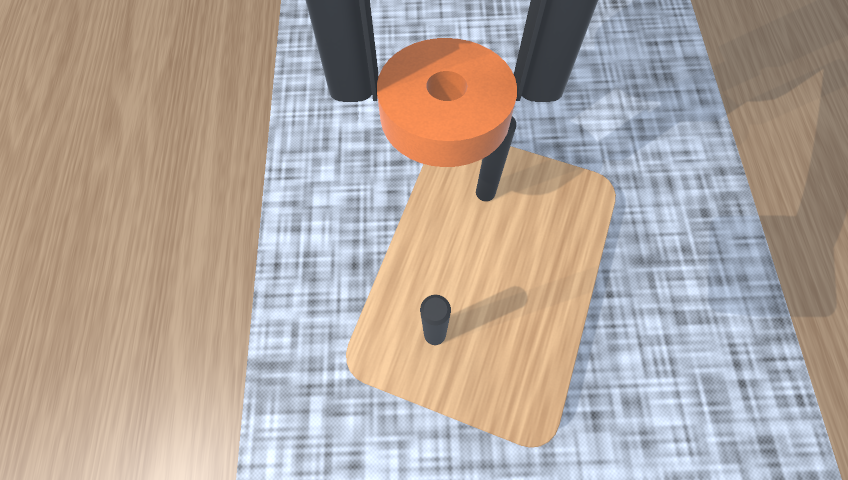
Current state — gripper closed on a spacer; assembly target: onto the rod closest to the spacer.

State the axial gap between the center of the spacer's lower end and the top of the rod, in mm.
7
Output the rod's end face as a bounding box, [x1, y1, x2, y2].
[493, 113, 513, 130]
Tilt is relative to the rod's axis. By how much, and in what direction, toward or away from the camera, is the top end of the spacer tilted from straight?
8° away from the camera
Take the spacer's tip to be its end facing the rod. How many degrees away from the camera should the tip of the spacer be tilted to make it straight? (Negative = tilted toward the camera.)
8°
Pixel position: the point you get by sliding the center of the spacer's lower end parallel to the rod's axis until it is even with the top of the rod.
(444, 127)
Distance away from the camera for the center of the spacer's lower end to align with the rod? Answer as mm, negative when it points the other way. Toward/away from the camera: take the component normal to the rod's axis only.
+5
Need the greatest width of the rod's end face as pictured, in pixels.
20
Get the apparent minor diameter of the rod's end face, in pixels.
17
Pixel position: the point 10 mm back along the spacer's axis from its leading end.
(446, 91)
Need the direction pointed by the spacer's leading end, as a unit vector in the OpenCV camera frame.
[0.00, 0.45, 0.89]
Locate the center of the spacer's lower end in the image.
(445, 115)
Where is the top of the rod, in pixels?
(503, 122)
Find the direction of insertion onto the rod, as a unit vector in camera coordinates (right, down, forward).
[0.02, 0.33, 0.94]
